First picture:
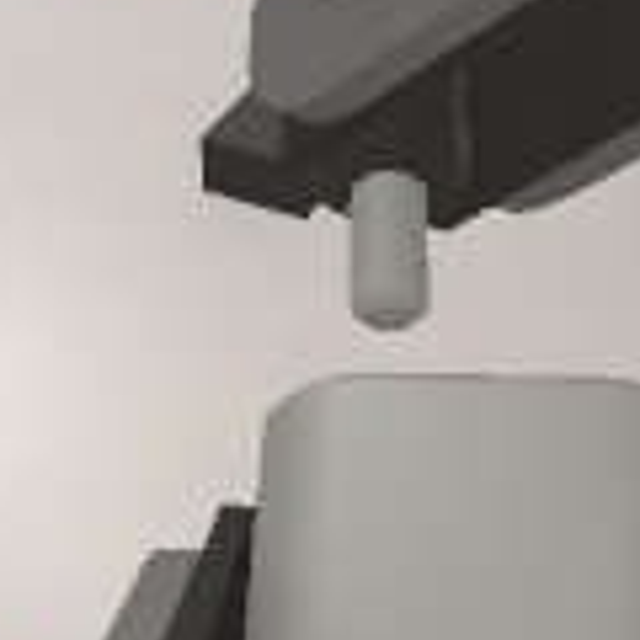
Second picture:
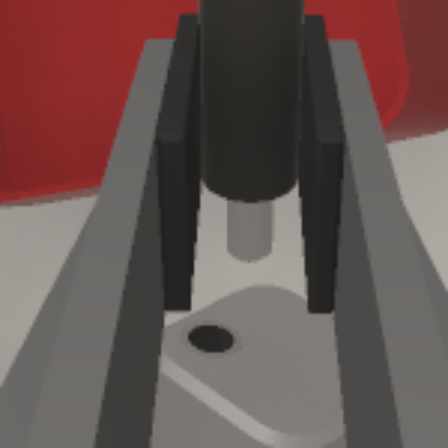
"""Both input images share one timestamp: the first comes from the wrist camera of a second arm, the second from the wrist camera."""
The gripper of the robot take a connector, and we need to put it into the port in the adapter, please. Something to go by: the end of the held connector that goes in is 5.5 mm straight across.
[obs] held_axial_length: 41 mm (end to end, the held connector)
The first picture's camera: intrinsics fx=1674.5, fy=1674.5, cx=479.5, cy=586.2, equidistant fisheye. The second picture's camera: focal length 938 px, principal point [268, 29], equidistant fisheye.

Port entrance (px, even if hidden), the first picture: [367, 432]
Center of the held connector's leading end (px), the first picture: [388, 319]
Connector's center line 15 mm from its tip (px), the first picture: [389, 138]
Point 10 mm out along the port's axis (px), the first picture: [375, 304]
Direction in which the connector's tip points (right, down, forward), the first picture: [0.02, 0.95, -0.31]
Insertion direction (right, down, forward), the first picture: [-0.02, 0.90, -0.44]
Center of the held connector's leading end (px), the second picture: [249, 252]
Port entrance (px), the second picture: [211, 338]
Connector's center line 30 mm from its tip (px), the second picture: [251, 24]
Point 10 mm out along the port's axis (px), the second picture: [219, 273]
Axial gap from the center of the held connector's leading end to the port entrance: 11.8 mm
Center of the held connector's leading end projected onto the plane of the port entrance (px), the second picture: [238, 328]
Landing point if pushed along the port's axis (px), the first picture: [380, 466]
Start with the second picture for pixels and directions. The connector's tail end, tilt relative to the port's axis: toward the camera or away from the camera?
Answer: Toward
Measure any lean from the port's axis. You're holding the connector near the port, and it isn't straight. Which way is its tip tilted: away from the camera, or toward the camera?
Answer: away
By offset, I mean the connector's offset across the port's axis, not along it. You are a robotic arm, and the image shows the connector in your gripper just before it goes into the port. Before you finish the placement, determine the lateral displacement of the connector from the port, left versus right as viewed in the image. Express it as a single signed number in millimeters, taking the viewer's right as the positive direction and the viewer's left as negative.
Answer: +3.2 mm
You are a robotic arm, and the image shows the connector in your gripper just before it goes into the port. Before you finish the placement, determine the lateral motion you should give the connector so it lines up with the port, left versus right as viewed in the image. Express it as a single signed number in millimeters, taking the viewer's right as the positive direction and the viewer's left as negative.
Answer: -3.2 mm
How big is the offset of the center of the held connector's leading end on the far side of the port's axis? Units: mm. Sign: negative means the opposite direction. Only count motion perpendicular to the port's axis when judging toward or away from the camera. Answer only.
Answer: 2.9
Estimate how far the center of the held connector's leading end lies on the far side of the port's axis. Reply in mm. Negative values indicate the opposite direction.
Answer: 2.9
